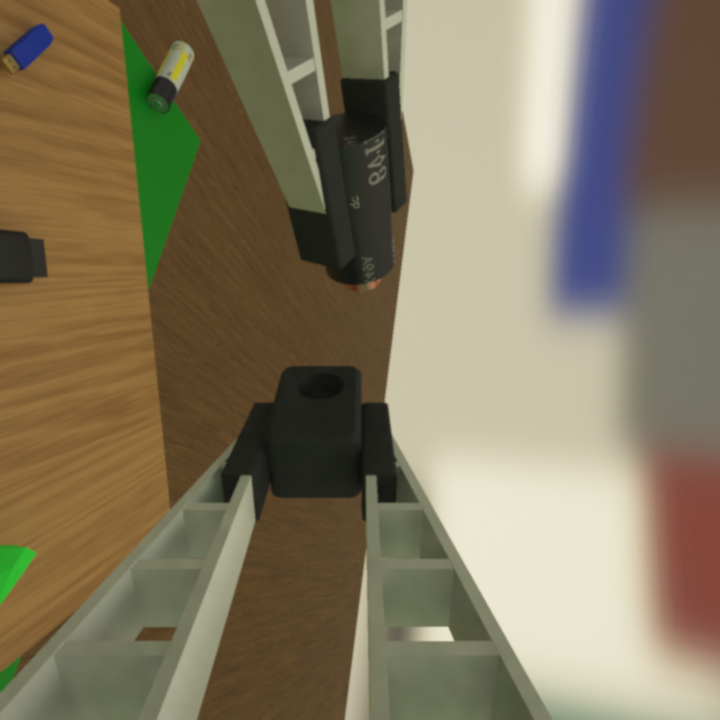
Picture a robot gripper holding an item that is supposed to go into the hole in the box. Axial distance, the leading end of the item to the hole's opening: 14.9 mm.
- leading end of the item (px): [362, 281]
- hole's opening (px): [320, 385]
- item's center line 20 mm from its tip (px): [351, 212]
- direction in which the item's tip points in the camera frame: [0.13, 0.70, 0.70]
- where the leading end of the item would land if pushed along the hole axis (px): [362, 331]
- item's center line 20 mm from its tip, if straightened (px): [362, 203]
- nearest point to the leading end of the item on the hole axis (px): [317, 327]
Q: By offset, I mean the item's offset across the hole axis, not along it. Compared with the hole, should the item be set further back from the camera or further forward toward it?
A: Further forward
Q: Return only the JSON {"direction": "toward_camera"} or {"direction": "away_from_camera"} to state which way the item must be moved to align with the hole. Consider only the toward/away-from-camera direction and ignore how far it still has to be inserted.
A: {"direction": "toward_camera"}
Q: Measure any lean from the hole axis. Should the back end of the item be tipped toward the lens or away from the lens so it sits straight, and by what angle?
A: Away from the lens, 14.6°
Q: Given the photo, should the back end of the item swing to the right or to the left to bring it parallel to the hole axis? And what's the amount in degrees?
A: 7.9 degrees right
